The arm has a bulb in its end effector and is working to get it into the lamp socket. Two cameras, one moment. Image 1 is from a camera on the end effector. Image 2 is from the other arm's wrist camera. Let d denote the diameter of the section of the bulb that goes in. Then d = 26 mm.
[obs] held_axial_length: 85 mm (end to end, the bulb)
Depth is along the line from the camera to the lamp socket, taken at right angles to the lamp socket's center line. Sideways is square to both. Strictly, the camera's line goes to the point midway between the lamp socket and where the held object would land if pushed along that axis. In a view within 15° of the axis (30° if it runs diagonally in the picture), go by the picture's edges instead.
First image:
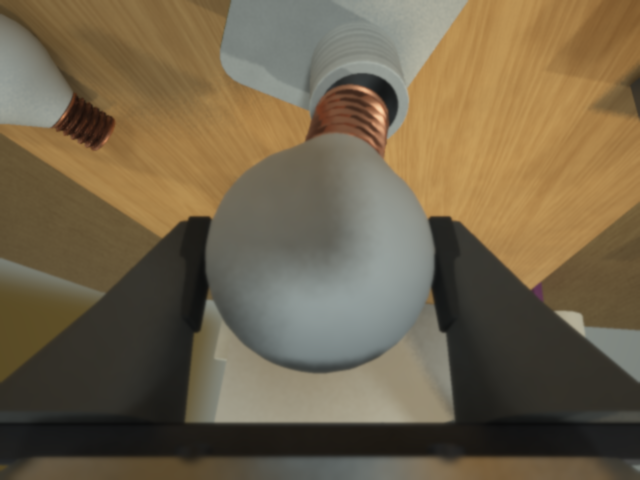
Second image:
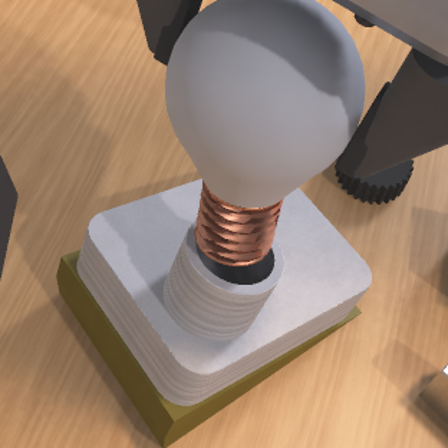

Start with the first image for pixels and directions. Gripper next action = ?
Swing the bulb's back end 10.8° to the right, pivoting on its leading end. Shift the bulb 2.5 mm to the right. Then slide it straight in.
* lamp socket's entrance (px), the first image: (358, 110)
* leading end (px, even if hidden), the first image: (351, 117)
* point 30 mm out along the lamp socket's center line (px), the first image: (365, 169)
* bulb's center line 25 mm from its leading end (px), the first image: (340, 166)
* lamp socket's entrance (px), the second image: (235, 250)
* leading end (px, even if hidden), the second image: (232, 239)
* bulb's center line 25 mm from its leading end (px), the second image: (245, 181)
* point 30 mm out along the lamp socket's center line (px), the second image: (267, 190)
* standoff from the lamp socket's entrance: 3.9 mm
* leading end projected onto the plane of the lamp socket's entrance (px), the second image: (229, 246)
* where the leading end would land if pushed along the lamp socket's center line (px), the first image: (351, 110)

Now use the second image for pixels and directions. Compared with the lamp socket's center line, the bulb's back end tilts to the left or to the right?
left
